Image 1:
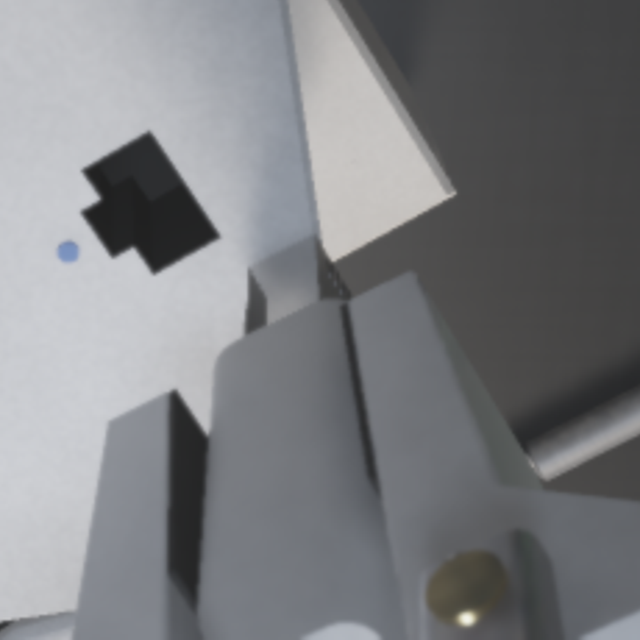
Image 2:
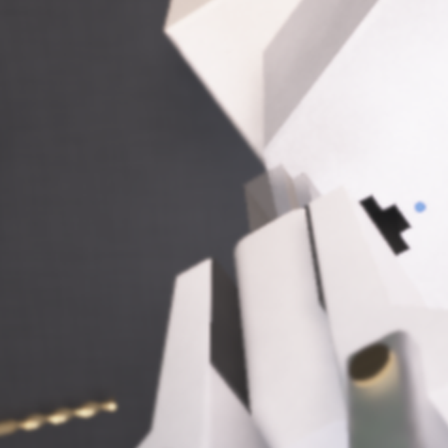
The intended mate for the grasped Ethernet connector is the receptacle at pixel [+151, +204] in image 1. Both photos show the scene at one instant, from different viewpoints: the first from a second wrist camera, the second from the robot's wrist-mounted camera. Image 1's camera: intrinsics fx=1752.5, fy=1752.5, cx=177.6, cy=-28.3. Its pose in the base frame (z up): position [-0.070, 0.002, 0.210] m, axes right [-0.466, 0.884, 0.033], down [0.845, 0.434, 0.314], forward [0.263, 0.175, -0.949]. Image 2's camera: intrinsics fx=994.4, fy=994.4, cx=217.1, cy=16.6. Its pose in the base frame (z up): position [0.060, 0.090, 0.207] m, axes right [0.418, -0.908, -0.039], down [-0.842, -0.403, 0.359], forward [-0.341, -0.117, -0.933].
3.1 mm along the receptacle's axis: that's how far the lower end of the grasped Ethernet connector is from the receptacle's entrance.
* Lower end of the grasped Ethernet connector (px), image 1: (313, 302)
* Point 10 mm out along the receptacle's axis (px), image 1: (154, 257)
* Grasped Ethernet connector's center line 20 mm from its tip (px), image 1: (319, 426)
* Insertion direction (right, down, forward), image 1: [-0.03, -0.31, 0.95]
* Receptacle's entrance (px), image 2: (372, 231)
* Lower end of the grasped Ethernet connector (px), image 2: (282, 200)
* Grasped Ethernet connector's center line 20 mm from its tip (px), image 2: (298, 281)
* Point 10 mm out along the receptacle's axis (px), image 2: (379, 269)
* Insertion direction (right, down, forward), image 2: [0.04, -0.36, 0.93]
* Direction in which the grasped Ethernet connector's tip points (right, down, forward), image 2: [-0.05, -0.38, 0.93]
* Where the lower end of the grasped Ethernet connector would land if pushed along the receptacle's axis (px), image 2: (282, 189)
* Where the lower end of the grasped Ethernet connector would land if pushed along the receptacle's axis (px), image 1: (310, 284)
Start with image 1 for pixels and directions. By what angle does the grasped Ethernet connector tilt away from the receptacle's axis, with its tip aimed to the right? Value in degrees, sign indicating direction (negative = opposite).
5
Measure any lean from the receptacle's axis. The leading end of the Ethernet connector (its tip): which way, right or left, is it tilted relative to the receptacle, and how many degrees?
Right, 5°
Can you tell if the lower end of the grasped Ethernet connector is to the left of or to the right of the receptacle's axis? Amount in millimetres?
Right, 12.8 mm
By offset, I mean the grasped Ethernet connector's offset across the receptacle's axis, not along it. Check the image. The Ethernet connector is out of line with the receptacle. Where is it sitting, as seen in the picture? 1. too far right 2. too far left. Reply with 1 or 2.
1
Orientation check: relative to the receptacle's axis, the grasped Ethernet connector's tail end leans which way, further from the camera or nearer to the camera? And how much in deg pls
Nearer, 2°
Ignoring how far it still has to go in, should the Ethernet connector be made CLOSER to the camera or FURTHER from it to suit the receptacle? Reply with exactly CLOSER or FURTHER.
CLOSER
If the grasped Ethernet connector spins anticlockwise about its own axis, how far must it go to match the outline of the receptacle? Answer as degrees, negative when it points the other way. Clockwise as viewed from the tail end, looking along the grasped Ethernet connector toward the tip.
1
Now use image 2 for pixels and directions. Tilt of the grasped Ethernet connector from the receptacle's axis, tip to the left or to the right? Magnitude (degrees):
Left, 5°
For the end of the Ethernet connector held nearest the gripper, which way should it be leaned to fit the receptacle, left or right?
left
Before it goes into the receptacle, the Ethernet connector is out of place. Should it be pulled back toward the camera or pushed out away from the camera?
Pushed out
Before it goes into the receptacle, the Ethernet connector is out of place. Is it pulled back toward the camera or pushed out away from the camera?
Pulled back
